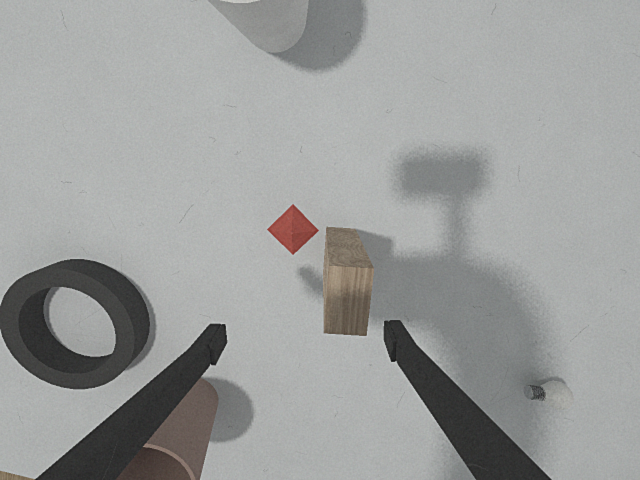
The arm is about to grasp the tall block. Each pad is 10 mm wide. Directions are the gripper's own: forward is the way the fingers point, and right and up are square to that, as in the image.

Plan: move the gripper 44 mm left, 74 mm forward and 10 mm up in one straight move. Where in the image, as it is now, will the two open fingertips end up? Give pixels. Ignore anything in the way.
[191, 265] and [299, 263]

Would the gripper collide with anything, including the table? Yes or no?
Yes

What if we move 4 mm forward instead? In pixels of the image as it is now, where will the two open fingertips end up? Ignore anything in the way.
[228, 329] and [382, 326]

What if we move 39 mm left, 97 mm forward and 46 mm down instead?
[218, 322] and [311, 320]

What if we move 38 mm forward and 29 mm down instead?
[248, 343] and [371, 341]
